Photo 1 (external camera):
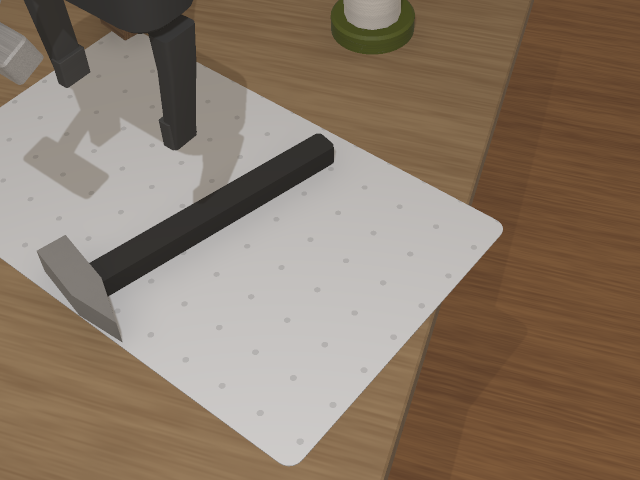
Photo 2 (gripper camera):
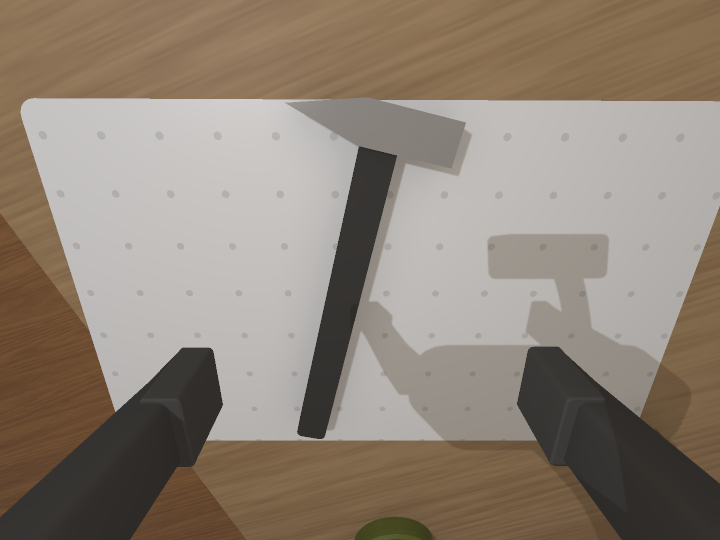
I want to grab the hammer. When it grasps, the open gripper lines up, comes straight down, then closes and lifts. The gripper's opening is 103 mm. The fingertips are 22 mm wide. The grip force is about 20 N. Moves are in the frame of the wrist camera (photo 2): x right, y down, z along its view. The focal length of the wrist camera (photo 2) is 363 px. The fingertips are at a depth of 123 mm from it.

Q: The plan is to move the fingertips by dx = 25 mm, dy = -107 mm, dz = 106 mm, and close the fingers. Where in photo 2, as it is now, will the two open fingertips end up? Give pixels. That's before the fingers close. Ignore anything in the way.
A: (323, 158) and (485, 158)

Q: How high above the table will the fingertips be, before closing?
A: 25 mm

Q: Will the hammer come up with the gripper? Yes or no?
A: No
